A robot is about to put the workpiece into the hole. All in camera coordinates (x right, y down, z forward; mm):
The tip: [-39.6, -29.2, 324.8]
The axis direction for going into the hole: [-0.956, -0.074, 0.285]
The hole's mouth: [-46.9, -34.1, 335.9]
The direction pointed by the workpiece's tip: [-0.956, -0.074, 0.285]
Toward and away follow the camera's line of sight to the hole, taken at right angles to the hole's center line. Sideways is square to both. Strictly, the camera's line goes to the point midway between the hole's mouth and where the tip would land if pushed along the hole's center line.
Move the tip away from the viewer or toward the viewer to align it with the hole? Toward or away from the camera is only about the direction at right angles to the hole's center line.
Away

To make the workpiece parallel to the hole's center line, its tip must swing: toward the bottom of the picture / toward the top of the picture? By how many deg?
0.0 degrees

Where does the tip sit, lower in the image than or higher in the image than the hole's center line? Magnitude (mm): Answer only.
Lower, 3.5 mm
